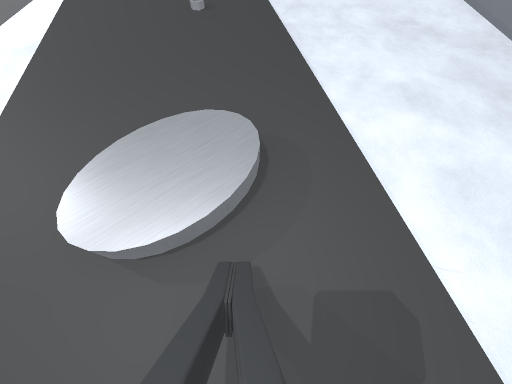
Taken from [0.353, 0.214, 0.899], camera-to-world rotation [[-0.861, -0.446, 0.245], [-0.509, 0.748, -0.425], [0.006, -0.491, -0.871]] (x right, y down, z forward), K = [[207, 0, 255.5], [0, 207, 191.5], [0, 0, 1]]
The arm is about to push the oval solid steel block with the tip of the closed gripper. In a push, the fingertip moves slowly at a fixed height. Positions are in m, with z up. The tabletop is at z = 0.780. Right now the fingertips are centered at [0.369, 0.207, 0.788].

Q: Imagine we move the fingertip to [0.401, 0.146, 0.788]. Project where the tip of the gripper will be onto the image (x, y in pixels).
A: [244, 166]

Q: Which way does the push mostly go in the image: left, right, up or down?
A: up

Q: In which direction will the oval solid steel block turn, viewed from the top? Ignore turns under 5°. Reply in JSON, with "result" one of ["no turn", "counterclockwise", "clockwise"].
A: {"result": "counterclockwise"}
